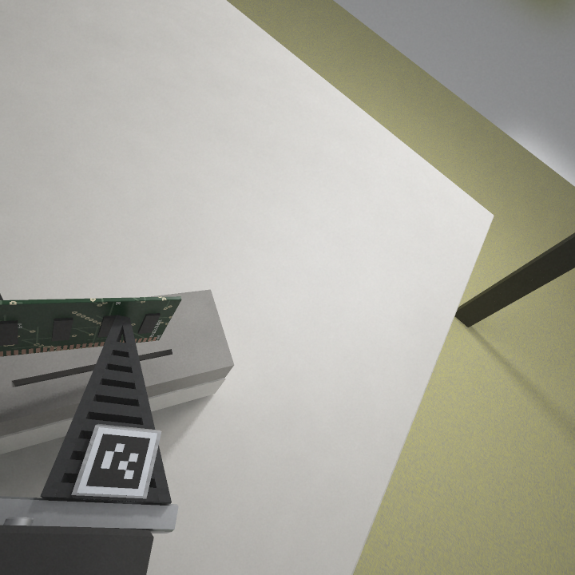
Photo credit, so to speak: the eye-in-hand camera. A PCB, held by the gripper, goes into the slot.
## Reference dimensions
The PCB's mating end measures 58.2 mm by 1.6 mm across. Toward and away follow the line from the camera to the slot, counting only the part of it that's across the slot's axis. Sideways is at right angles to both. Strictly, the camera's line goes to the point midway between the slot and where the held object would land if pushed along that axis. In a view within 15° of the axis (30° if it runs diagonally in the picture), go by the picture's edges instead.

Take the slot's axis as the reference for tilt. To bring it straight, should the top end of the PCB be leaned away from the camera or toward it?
Lean it 2 degrees toward the camera.

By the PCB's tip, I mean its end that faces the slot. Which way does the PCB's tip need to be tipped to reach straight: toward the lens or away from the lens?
Away from the lens, by 2°.

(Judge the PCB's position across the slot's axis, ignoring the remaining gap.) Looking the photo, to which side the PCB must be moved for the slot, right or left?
Right

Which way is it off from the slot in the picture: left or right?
Left

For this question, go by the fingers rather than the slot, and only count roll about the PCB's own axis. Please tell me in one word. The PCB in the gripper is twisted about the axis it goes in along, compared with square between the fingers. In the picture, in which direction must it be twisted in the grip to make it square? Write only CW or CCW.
CW

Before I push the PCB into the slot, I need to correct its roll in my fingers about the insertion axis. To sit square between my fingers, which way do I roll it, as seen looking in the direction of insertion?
Clockwise

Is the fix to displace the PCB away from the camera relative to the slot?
No

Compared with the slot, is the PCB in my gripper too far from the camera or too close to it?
It's too far from the camera.

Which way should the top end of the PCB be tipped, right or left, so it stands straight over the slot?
It should be tipped left.

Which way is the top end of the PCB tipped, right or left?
It's tipped right.
